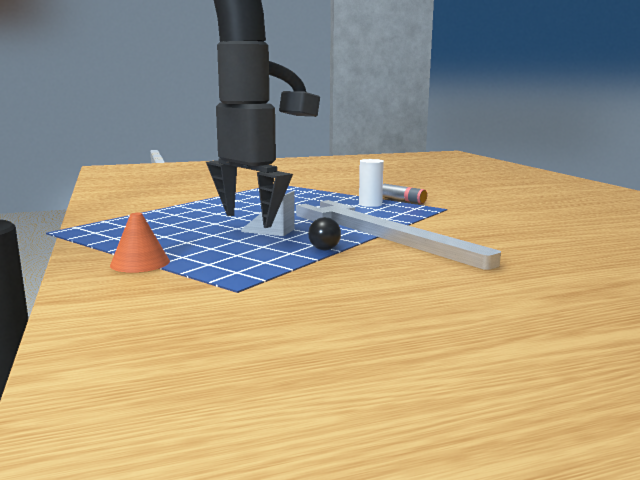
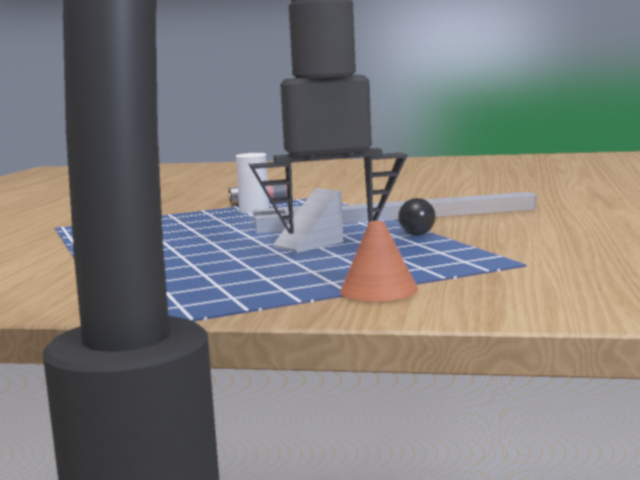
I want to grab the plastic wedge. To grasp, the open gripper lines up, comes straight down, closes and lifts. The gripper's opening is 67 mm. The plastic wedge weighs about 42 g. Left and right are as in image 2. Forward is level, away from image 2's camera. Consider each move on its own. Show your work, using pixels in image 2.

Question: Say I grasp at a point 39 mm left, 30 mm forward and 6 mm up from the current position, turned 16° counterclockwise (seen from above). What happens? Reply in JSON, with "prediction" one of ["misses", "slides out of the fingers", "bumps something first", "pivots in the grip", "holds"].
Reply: Open fingertips: [253, 222] and [320, 213]
Their height above the table: 26 mm
Way in: a finger hits the plastic wedge at [321, 194].
Answer: {"prediction": "bumps something first"}

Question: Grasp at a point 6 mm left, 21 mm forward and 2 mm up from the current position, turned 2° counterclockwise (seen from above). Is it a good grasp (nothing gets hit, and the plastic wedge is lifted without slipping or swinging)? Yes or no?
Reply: Open fingertips: [287, 227] and [361, 220]
Their height above the table: 21 mm
Way in: clear.
The fingers overlap it by 8 mm from their tips.
They meet a corner or a slope.
That's too steep for friction to hold.
Answer: No
